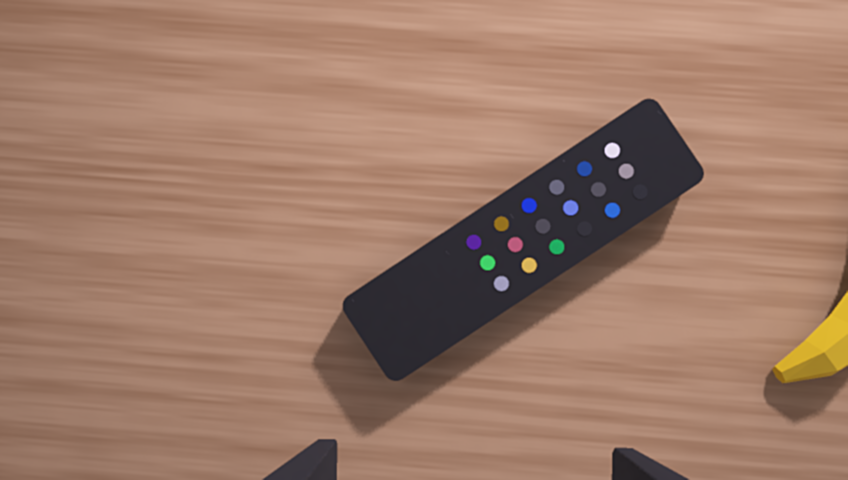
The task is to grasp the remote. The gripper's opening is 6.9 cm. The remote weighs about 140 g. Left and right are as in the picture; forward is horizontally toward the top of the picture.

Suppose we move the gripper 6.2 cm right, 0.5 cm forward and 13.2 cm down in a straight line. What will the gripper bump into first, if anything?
Nothing
